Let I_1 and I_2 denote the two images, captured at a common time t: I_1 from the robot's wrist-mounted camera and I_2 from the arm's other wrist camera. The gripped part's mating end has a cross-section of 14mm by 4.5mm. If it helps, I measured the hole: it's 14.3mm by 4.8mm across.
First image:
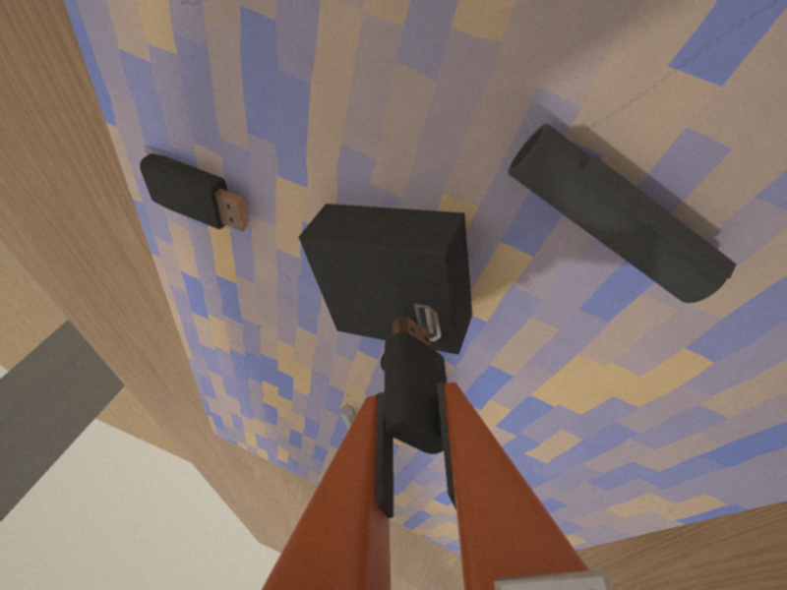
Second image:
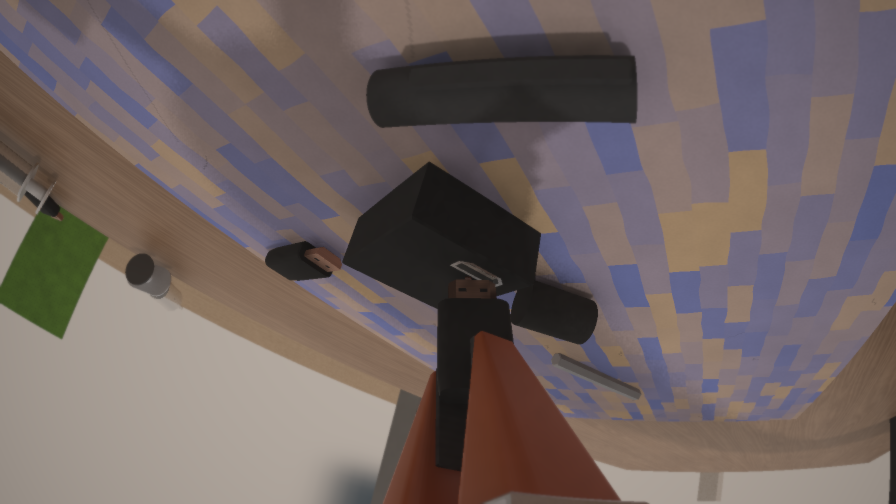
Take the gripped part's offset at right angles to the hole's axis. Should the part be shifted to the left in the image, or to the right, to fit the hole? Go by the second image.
It should be shifted to the right.

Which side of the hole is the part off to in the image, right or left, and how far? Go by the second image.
Left, 1.5 mm

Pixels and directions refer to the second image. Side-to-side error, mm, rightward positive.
-1.5 mm

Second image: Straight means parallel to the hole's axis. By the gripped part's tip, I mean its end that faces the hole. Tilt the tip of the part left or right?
Right

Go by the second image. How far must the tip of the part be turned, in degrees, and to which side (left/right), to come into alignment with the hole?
12 degrees, right

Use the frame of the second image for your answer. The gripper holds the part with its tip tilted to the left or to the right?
The tip is tilted to the left.

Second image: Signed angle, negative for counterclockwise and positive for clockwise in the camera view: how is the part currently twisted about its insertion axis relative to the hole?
-36°

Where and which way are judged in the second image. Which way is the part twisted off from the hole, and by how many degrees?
Counterclockwise, 36°

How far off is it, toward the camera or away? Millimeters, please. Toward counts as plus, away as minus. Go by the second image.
-4.3 mm

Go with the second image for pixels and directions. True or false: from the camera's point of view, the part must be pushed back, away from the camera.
False

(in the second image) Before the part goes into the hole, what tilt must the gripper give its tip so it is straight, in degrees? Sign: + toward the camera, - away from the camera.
+19°
